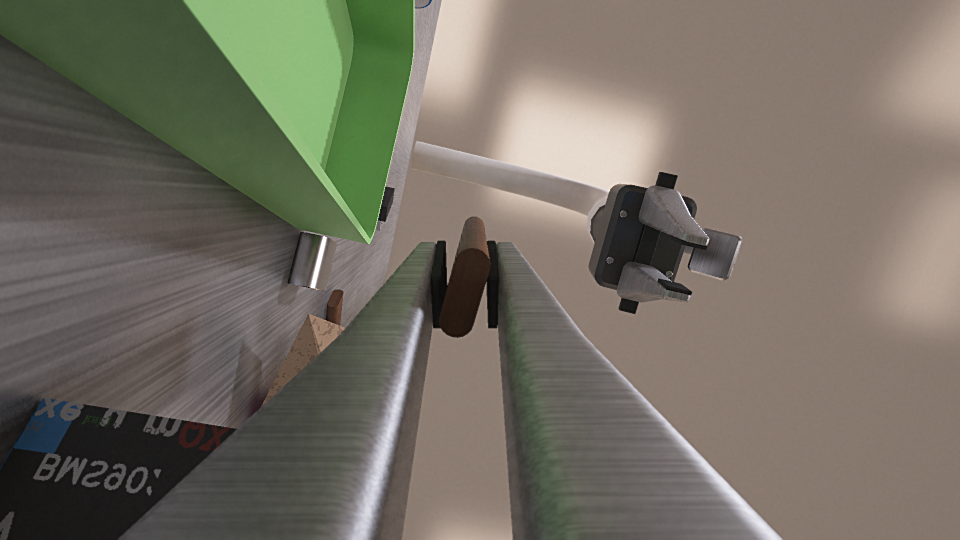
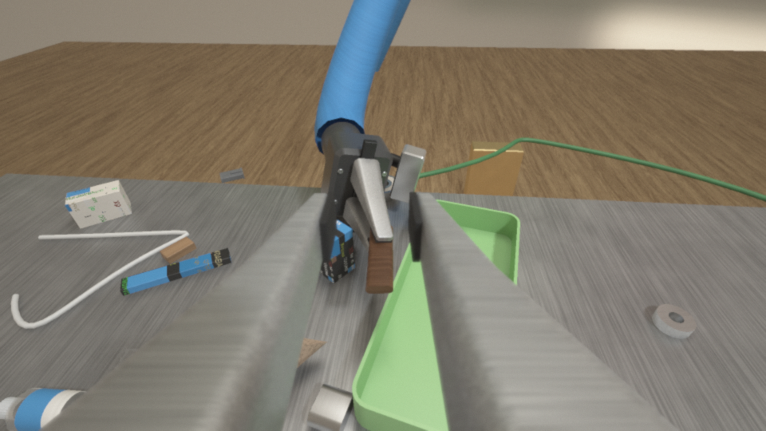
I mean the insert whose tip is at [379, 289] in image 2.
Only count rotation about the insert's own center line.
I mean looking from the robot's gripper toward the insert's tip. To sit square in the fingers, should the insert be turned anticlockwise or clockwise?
anticlockwise

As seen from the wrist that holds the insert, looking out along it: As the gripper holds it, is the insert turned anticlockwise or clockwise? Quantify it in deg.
clockwise, 16 degrees

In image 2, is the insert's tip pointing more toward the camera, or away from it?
toward

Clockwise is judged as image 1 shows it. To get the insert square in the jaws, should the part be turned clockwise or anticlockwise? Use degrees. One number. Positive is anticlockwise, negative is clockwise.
16
